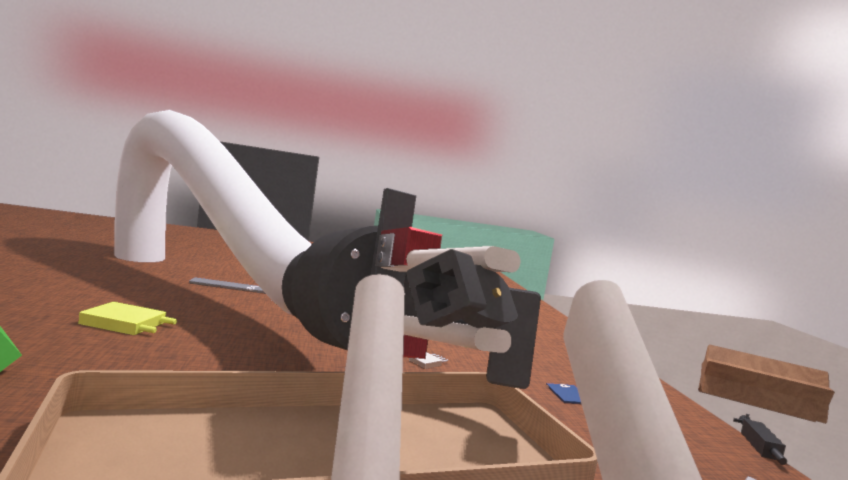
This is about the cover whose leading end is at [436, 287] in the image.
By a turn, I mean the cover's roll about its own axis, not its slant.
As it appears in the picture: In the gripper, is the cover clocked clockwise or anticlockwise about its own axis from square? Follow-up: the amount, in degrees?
anticlockwise, 27°

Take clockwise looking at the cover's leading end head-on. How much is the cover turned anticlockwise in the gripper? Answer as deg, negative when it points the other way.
27

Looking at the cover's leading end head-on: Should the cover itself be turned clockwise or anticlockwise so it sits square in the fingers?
clockwise
